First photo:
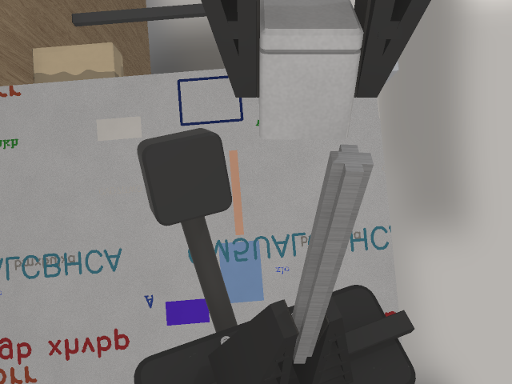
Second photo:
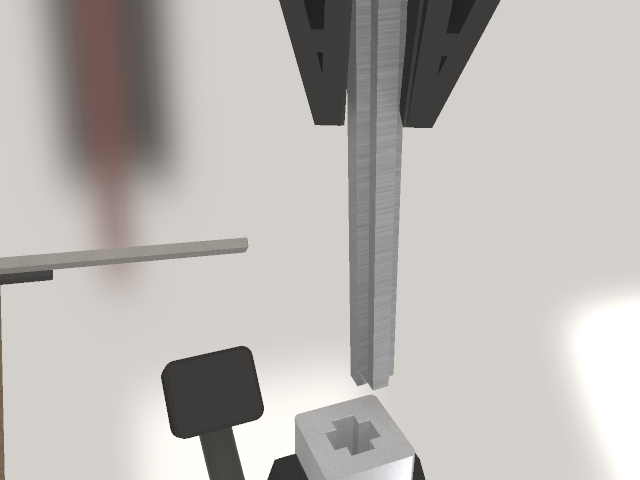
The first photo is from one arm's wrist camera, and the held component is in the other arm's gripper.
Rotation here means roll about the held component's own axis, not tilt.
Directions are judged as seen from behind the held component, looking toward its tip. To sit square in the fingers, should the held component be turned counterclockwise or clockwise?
Clockwise

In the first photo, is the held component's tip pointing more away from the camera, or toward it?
Toward

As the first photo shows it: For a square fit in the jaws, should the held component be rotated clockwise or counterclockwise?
Counterclockwise

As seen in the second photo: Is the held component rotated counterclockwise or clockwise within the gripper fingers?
Counterclockwise

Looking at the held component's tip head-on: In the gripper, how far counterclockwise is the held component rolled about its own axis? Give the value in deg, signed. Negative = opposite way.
-21

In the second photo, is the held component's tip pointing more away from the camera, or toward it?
Away
